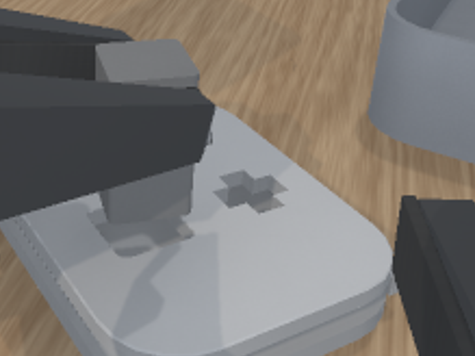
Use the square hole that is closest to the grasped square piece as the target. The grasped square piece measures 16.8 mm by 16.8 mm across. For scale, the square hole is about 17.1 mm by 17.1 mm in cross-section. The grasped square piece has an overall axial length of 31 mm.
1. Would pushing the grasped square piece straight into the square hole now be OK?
Not yet. Roll the grasped square piece 15° anticlockwise, as seen from its upper end. Then push it straight in.
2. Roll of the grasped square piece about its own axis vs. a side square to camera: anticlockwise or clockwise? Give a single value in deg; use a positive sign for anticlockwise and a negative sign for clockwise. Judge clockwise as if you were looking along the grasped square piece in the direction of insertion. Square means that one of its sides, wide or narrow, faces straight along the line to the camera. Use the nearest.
14
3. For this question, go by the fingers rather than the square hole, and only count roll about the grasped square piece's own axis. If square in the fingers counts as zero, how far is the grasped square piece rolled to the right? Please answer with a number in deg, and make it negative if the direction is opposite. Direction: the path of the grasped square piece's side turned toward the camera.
-15
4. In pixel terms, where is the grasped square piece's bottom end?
(142, 195)
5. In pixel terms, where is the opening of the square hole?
(140, 223)
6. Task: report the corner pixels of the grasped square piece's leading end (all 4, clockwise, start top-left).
(93, 178), (171, 168), (193, 214), (109, 225)
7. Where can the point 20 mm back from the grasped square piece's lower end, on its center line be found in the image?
(144, 108)
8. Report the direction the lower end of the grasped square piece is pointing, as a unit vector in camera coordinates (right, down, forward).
[-0.05, 0.90, 0.42]
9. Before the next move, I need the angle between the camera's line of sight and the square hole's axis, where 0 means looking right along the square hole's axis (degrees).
54
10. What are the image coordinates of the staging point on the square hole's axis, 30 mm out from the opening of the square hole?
(147, 93)
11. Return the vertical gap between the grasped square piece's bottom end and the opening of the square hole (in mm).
6.8
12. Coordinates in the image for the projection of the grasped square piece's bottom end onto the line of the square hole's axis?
(141, 195)
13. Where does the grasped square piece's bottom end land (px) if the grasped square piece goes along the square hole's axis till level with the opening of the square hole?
(140, 223)
